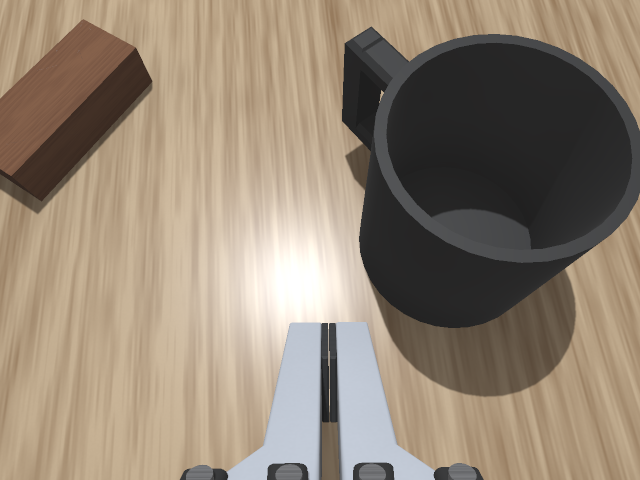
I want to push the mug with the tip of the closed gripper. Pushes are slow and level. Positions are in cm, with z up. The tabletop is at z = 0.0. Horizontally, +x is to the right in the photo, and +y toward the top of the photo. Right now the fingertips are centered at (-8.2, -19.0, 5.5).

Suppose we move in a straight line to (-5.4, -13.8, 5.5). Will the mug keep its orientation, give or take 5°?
No.

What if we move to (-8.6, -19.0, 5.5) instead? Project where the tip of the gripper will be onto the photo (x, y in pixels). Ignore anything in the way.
(314, 353)

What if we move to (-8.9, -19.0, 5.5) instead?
(303, 353)

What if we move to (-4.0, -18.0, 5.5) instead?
(473, 316)

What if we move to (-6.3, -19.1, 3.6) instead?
(390, 365)

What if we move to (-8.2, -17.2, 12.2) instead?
(327, 187)

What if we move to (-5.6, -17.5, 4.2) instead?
(409, 309)
